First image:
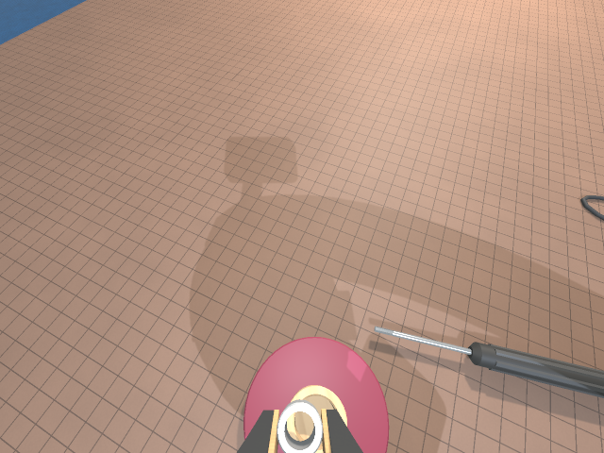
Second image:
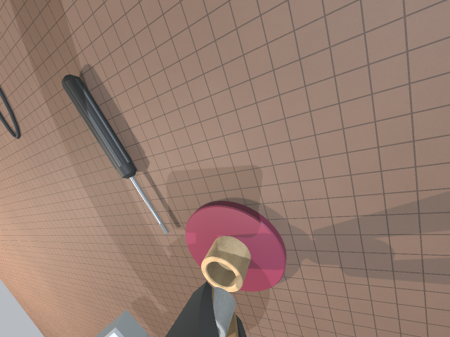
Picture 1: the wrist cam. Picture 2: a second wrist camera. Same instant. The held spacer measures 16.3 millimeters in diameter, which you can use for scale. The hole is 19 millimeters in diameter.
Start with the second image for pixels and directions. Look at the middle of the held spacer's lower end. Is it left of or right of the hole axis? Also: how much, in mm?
right, 5.5 mm
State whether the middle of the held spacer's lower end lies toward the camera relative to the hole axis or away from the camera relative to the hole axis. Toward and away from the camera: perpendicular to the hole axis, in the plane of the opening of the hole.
away
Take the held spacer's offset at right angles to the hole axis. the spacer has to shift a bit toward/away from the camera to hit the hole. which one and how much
toward, 3.9 mm
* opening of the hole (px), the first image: (316, 422)
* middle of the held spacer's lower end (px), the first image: (300, 423)
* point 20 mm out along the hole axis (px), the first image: (318, 430)
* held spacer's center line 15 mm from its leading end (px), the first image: (299, 430)
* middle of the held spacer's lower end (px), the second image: (222, 298)
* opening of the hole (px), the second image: (220, 275)
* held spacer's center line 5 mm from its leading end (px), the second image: (218, 307)
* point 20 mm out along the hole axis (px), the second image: (205, 309)
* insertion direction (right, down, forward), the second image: [0.39, -0.35, 0.85]
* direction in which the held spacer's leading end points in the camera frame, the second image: [0.39, -0.35, 0.85]
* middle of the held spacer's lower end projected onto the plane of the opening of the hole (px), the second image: (227, 284)
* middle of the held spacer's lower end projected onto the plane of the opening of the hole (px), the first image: (300, 420)
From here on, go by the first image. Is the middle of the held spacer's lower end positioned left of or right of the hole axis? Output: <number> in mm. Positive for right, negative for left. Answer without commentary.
-6.8
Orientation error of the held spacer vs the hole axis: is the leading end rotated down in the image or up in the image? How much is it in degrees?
0°
